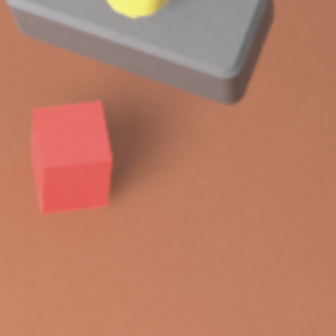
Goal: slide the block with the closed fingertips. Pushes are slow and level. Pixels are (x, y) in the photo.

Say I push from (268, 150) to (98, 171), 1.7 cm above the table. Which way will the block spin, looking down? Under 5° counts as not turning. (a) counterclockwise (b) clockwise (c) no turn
b
